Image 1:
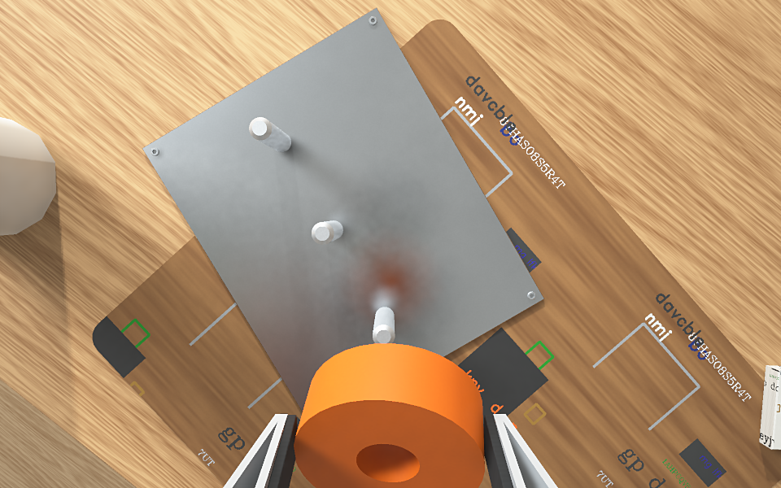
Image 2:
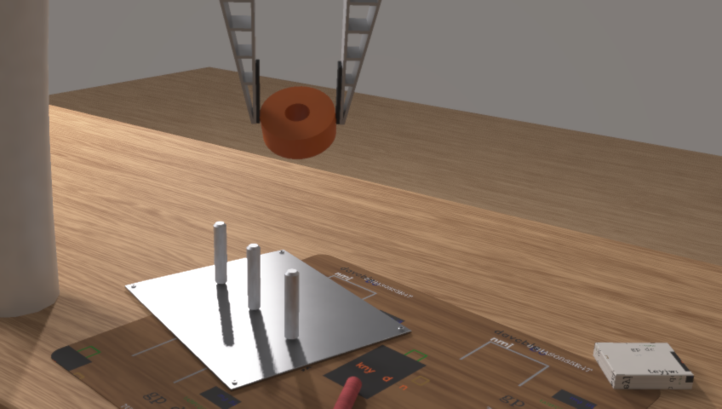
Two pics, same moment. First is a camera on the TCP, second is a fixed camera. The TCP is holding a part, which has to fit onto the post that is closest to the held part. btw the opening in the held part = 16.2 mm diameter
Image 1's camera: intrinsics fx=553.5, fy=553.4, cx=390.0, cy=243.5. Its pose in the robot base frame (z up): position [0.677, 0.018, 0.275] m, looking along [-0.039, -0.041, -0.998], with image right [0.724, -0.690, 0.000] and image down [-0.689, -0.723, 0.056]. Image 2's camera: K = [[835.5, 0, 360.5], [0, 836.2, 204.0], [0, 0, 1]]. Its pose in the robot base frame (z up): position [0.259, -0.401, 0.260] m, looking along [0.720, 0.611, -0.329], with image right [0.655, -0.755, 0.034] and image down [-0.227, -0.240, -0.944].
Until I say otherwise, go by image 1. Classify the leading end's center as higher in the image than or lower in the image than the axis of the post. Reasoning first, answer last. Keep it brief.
Leading end at (395, 405), post at (383, 336)
Gap along the axis ≈ 98.3 mm
Pushed straight on, it lands at (393, 330)
Its miss has a component of 6.2 px up in the image
Scale that way ≈ 2.16 px/mm
Offset = 6.2 / 2.16 = 2.9 mm
Answer: higher

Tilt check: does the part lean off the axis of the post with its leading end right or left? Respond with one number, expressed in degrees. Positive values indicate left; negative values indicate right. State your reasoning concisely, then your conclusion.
Leading end at (395, 405)
10 mm back along its center line: (391, 435)
If it were straight, that would be at (395, 418)
The difference has a component of 4.1 px left
At about 3.79 px/mm, that's 4.1 / 3.79 = 1.1 mm
Its rear end leans asin(1.1 / 10) = 6° that way, so its leading end points right
Answer: -6

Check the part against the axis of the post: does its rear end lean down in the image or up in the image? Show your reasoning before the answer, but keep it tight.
Leading end at (395, 405)
10 mm back along its center line: (391, 435)
If it were straight, that would be at (395, 418)
The difference has a component of 19.3 px down in the image
At about 3.71 px/mm, that's 19.3 / 3.71 = 5.2 mm
Its rear end leans asin(5.2 / 10) = 31° that way, so its leading end points up in the image
Answer: down

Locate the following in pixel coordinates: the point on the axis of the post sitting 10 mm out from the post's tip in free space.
(383, 341)

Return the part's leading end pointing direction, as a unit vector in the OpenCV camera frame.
[0.11, -0.57, 0.82]

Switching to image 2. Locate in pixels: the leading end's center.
(299, 132)

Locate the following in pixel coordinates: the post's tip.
(292, 270)

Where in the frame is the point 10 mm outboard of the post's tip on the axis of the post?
(292, 257)

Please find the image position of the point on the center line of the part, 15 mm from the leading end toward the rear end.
(297, 116)

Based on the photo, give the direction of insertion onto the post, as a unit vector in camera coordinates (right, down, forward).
[-0.03, 0.94, 0.33]

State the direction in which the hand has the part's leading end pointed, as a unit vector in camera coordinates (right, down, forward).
[0.03, 0.63, 0.78]

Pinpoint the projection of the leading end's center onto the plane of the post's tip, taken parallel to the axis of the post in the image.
(298, 269)

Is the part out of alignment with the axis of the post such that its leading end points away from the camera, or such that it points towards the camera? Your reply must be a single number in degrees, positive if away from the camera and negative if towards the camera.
32

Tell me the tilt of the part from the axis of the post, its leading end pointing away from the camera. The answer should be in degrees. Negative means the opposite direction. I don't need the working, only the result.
32
